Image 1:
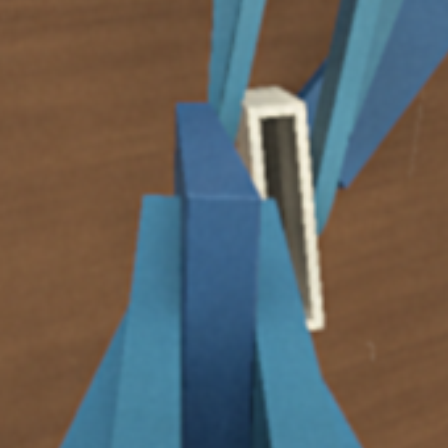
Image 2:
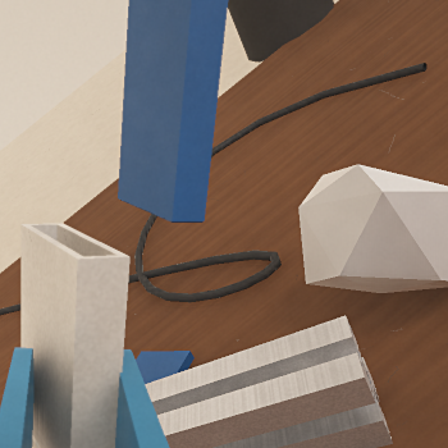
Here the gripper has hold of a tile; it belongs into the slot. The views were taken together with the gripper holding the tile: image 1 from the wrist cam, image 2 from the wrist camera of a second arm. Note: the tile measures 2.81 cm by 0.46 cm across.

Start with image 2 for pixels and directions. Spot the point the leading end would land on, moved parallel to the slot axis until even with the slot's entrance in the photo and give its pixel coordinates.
(152, 239)
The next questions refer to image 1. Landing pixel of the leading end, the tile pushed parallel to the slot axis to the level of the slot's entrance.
(189, 203)
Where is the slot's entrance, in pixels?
(286, 219)
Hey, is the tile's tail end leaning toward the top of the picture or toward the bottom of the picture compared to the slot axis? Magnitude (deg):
0°
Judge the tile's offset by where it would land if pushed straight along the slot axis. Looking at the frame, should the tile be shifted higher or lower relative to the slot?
Lower
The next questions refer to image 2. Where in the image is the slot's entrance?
(68, 238)
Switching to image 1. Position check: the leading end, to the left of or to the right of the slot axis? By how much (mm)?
left, 13 mm
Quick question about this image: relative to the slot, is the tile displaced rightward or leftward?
It's displaced leftward.
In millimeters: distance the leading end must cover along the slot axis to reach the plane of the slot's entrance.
5 mm
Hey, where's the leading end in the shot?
(190, 208)
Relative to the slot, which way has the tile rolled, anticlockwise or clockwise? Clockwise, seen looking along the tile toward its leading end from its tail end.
clockwise
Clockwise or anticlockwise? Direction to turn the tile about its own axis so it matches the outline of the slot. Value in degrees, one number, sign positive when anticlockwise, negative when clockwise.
7
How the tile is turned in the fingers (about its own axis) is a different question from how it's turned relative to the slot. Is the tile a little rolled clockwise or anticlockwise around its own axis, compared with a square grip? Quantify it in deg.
0°
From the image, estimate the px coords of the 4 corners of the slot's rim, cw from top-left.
(258, 117), (295, 113), (313, 319), (277, 323)
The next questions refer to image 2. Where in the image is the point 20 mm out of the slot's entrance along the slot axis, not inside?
(72, 99)
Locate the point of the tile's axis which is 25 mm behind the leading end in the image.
(169, 25)
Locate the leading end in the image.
(155, 209)
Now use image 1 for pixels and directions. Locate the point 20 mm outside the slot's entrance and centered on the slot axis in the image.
(300, 244)
